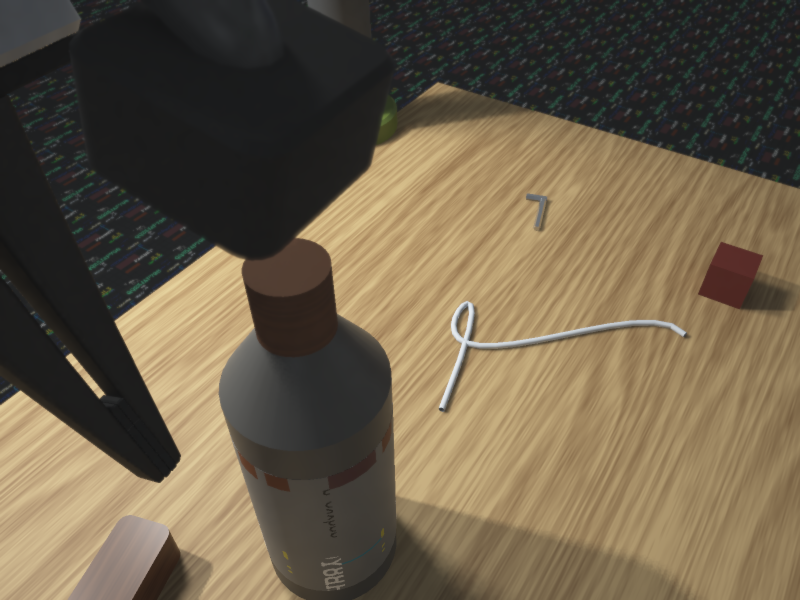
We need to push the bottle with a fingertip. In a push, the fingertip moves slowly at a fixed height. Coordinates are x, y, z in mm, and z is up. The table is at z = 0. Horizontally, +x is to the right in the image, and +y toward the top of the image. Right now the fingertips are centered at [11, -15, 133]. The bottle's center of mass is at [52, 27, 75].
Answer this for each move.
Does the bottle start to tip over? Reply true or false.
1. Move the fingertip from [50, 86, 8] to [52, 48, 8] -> false
